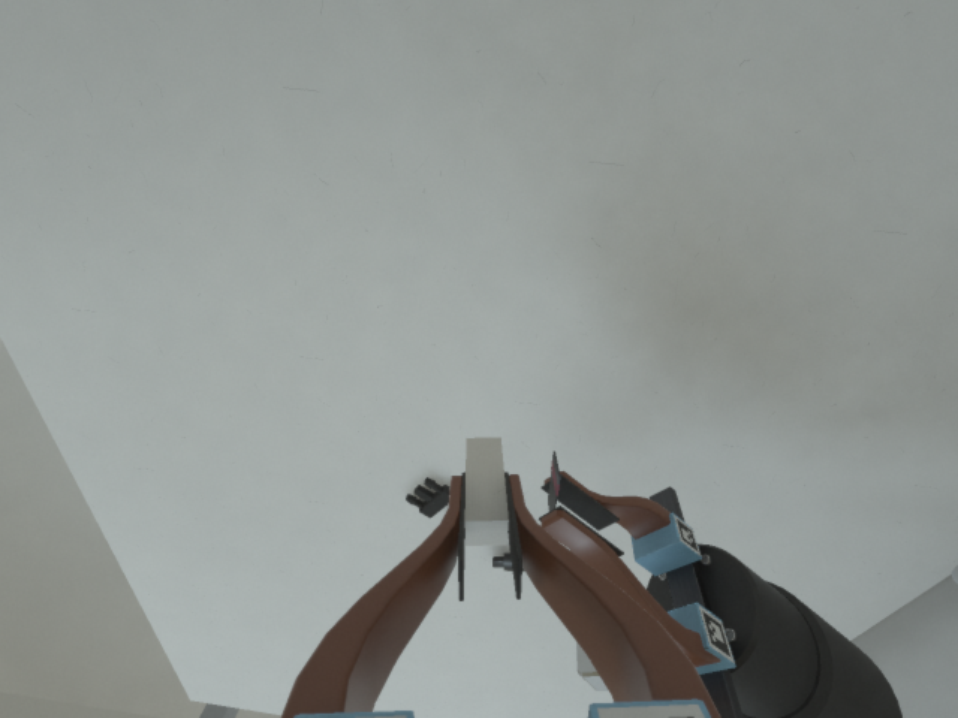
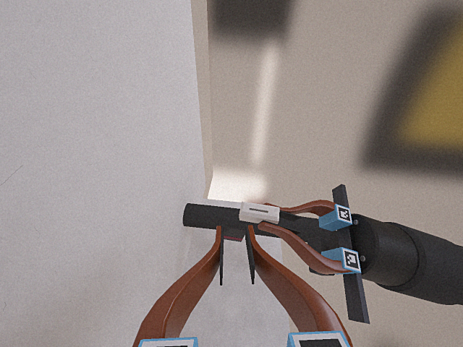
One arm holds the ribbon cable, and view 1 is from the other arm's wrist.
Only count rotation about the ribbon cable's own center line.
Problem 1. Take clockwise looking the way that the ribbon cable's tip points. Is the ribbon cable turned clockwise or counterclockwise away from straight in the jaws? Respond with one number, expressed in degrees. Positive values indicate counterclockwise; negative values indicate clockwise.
-8.9
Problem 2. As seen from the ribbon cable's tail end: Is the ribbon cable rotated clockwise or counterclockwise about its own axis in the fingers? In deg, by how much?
clockwise, 8.9°
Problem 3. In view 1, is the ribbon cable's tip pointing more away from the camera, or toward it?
toward
